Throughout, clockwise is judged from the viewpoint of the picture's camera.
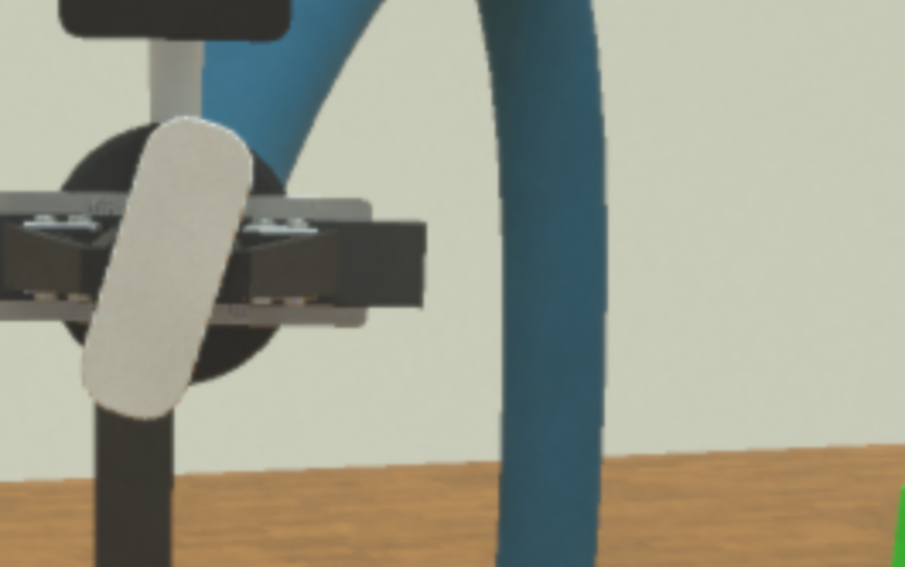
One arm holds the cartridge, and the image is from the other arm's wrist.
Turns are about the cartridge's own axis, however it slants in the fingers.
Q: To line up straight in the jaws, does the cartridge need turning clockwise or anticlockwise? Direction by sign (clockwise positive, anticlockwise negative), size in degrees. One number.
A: -17

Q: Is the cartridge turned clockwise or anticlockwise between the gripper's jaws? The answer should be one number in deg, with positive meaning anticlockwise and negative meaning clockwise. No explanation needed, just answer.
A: -17
